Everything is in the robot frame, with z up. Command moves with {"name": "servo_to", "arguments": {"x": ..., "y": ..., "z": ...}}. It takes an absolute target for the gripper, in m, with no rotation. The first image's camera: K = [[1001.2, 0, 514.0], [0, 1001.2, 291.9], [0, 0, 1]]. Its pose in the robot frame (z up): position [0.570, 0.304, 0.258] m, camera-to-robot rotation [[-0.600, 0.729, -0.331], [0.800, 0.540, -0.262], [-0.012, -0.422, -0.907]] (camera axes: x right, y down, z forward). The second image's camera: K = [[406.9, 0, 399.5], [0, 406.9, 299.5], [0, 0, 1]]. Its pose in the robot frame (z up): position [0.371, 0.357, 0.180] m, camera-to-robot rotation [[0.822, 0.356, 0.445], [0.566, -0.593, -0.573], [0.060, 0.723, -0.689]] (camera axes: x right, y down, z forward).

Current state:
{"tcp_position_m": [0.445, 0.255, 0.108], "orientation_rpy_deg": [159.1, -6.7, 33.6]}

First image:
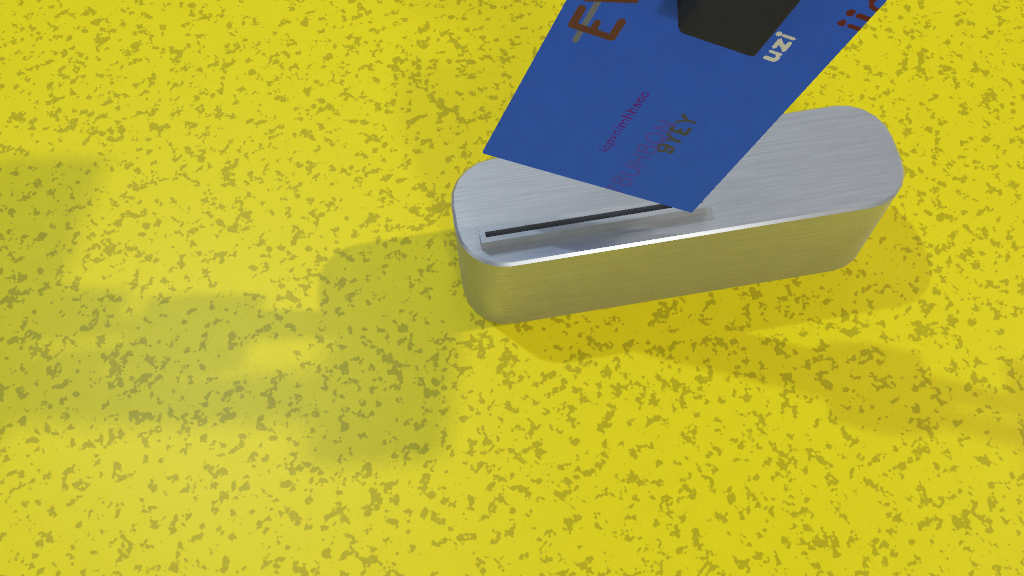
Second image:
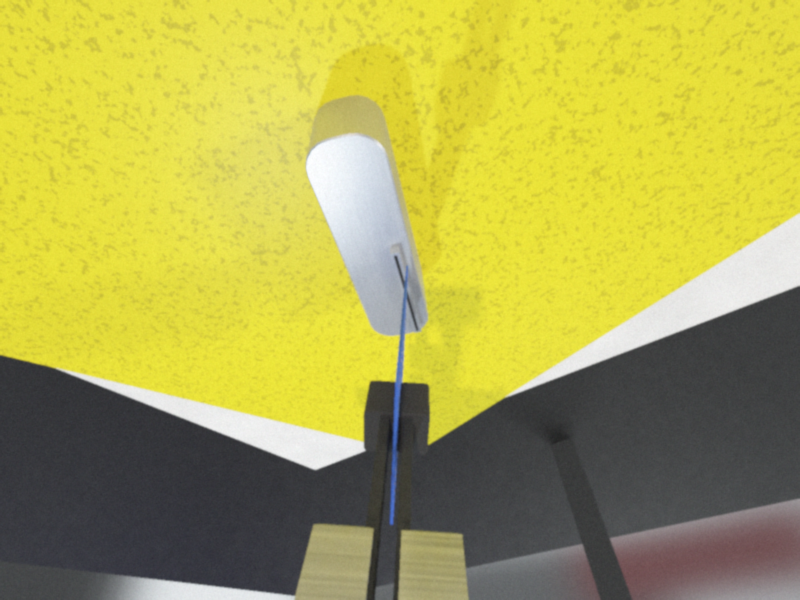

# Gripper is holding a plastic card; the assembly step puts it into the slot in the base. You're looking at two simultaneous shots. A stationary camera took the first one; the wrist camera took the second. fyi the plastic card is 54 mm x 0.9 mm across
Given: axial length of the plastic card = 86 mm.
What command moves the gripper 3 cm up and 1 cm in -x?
{"name": "servo_to", "arguments": {"x": 0.435, "y": 0.255, "z": 0.138}}
